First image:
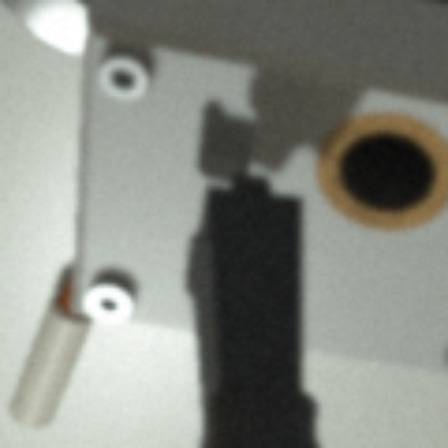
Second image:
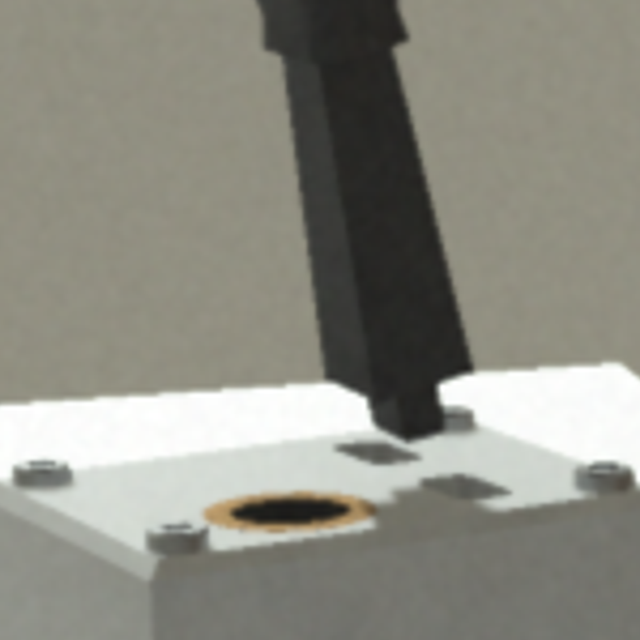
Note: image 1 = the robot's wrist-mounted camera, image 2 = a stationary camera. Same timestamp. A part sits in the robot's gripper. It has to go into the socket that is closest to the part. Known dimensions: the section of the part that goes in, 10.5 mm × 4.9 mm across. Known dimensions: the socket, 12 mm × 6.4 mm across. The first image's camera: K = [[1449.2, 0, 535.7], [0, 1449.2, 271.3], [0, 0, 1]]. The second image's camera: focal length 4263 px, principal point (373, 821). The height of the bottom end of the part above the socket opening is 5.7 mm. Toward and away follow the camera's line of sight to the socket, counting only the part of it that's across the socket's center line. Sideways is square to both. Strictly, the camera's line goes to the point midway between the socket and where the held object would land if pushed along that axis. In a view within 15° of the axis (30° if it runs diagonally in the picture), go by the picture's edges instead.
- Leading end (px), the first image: (245, 206)
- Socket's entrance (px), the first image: (225, 142)
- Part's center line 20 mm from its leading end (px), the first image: (249, 314)
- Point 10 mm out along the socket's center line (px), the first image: (211, 189)
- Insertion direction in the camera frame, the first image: [0.00, -0.61, 0.79]
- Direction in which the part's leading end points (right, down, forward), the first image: [-0.17, -0.63, 0.76]
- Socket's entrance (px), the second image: (464, 487)
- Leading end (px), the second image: (409, 428)
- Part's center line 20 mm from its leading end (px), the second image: (373, 240)
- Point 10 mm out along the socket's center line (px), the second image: (462, 390)
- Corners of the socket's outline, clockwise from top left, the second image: (409, 480), (464, 472), (519, 494), (464, 502)
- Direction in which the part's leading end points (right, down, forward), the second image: [0.18, 0.91, 0.37]
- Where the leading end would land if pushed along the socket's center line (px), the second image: (410, 483)
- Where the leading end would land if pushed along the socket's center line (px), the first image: (252, 179)

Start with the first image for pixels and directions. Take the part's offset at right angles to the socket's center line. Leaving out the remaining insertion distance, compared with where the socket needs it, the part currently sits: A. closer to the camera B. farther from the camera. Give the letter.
B

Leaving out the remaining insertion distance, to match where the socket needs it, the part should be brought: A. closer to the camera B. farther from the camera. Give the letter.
A

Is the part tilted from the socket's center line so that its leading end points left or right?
Left

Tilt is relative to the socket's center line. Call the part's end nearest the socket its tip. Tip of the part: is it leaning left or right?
Left.
